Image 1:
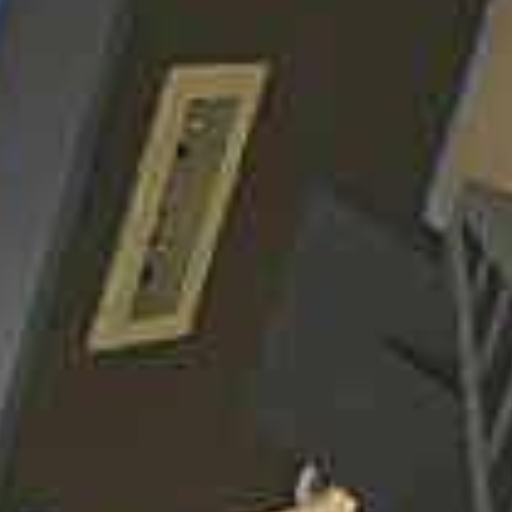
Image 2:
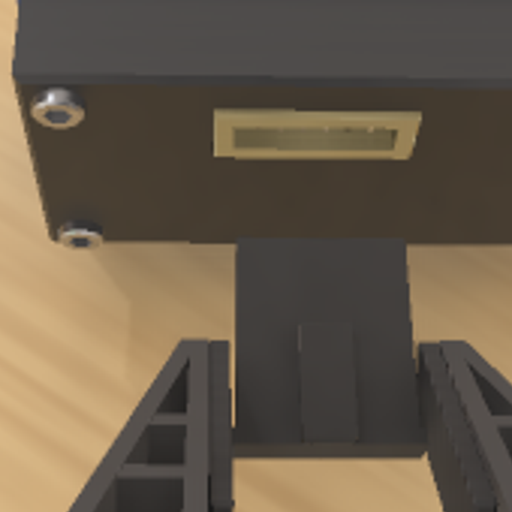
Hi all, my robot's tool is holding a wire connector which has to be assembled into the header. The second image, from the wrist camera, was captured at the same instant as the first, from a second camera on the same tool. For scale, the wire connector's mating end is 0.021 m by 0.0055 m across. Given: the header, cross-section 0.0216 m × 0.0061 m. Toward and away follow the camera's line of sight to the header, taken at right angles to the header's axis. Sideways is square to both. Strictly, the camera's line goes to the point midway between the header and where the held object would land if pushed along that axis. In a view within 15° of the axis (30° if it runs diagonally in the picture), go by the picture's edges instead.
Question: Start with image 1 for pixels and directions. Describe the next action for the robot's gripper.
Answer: It's lined up and straight, so slide it straight in.
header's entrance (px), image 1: [183, 209]
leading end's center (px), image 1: [299, 293]
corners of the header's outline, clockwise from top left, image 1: [191, 98], [241, 95], [175, 314], [125, 322]
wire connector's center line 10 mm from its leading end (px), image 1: [383, 354]
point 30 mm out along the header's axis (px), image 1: [425, 385]
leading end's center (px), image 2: [319, 245]
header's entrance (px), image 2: [314, 139]
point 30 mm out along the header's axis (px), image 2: [323, 359]
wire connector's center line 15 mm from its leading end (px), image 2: [323, 361]
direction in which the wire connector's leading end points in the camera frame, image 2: [0.00, -0.83, 0.55]
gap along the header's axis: 15 mm
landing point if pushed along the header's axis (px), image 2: [314, 139]
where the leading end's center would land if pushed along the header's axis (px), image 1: [183, 209]
